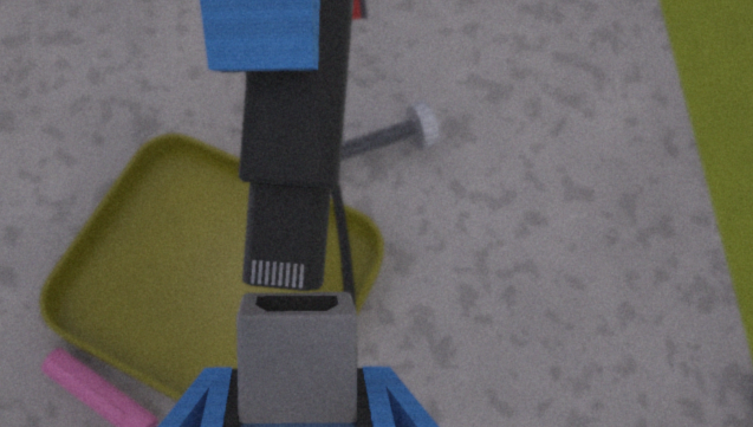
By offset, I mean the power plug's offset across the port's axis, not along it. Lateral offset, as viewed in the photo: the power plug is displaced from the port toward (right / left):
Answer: Left
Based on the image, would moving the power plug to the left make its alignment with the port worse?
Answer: Yes
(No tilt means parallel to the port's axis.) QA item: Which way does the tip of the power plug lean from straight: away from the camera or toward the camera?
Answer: The tip leans 6.6° toward the camera.
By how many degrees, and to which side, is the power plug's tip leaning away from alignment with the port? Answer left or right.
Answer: 5.0 degrees, left
